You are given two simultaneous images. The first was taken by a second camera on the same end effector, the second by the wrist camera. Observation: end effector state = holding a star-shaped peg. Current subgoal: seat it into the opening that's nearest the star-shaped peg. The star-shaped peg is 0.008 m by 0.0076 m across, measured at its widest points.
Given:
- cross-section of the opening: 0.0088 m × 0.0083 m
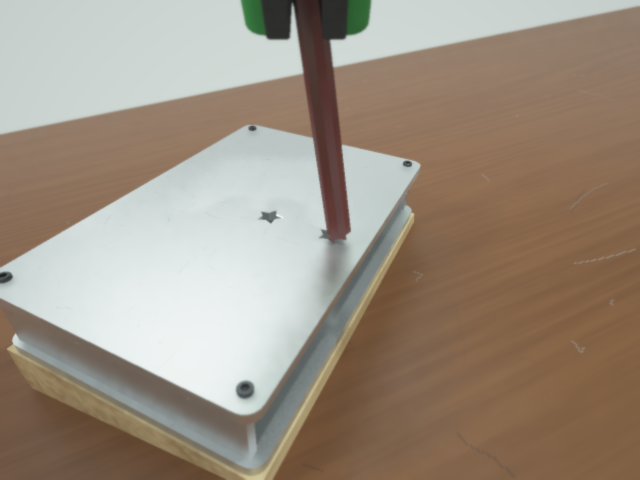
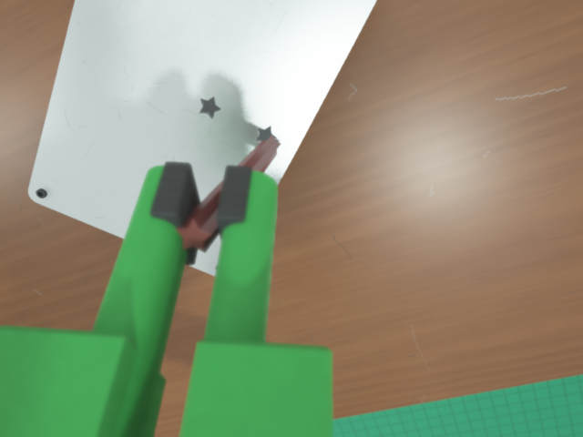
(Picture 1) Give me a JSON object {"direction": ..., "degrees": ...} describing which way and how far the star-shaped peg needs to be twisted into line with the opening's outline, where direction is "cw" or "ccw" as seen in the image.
{"direction": "cw", "degrees": 23}
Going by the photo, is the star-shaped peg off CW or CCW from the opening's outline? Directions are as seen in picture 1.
It's off 23° CCW.
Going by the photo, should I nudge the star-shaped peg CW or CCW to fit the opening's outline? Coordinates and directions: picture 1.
Nudge it 23° CW.
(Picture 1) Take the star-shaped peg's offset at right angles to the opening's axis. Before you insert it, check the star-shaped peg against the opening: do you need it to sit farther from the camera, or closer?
Farther
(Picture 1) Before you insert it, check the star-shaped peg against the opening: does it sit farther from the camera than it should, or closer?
Closer
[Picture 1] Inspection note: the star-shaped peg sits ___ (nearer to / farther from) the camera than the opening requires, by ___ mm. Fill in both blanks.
Nearer to, 2.8 mm
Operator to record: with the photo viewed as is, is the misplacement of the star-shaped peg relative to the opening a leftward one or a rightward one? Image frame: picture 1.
Rightward
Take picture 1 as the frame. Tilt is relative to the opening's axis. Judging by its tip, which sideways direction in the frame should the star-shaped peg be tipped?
Left
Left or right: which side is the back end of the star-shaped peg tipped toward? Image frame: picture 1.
Left
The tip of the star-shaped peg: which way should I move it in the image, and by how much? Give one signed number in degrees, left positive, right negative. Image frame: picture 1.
10°
